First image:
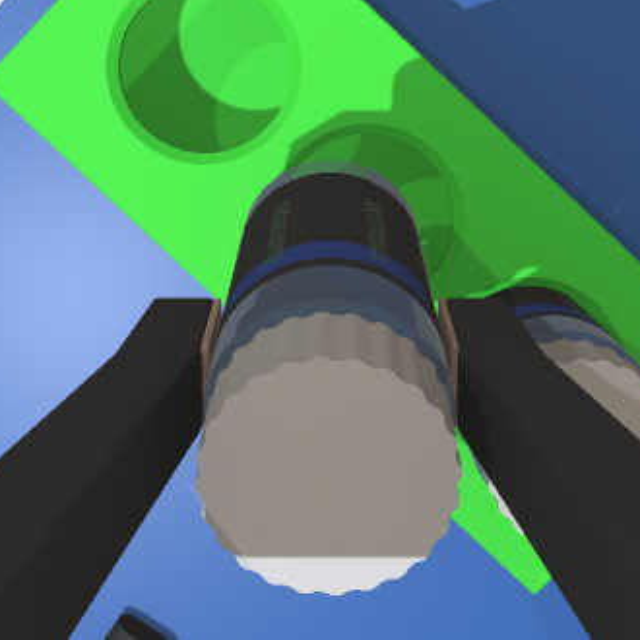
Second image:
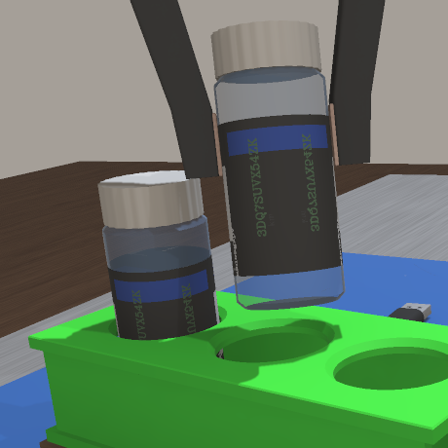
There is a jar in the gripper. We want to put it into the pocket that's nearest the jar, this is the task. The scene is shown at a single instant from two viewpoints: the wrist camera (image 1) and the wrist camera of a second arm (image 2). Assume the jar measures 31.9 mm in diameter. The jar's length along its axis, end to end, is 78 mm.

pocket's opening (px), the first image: (367, 221)
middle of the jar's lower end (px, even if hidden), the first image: (330, 240)
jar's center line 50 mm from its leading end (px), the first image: (329, 366)
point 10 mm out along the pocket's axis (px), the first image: (369, 228)
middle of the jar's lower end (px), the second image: (291, 303)
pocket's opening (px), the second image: (271, 338)
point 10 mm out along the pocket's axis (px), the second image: (267, 306)
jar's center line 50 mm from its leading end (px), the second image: (274, 130)
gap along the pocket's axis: 10 mm
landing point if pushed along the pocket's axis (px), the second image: (294, 333)
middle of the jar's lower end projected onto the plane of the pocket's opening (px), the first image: (330, 232)
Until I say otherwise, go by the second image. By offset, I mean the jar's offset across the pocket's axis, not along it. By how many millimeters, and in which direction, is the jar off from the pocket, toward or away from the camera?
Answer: 3 mm away from the camera
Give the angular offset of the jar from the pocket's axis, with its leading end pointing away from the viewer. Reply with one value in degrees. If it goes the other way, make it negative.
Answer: -11
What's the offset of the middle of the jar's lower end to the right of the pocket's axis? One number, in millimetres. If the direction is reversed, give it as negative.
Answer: 7
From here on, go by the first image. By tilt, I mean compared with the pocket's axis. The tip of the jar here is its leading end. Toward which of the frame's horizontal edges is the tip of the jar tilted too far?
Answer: Toward the top edge
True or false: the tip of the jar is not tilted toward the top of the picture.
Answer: False
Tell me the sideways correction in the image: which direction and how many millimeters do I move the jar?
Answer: Right, 7 mm
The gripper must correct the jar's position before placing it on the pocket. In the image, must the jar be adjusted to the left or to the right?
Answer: To the right
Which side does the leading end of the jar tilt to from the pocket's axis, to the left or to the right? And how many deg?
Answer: 0°
